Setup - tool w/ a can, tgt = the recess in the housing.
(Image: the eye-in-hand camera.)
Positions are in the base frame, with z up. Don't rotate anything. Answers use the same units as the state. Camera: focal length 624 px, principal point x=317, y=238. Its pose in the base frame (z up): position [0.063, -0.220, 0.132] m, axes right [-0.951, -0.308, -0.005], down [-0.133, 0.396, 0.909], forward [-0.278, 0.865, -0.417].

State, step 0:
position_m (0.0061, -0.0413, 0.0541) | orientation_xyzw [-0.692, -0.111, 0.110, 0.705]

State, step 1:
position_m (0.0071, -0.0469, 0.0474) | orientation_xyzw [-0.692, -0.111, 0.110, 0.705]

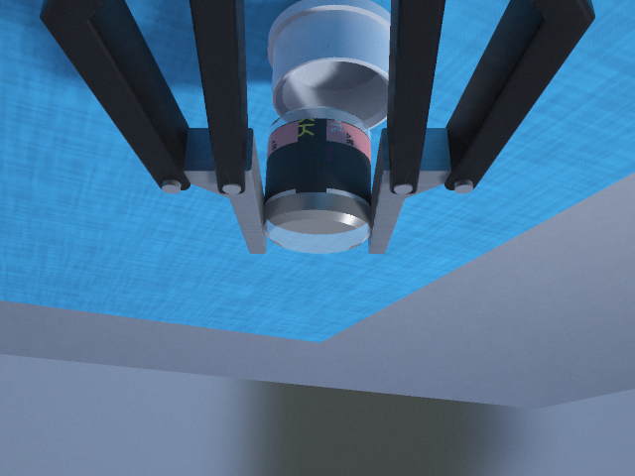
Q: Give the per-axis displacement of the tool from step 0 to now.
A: (0.0010, -0.0056, -0.0067)

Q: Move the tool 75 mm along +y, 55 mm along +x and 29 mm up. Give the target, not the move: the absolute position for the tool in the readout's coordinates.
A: (0.0621, 0.0281, 0.0764)
